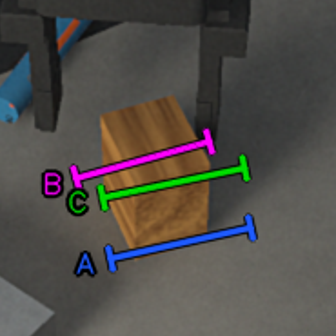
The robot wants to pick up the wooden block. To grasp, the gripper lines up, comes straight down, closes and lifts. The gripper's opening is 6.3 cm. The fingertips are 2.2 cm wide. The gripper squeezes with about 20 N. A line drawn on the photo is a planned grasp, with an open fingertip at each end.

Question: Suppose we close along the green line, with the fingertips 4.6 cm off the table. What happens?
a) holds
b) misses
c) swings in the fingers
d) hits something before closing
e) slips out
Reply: a
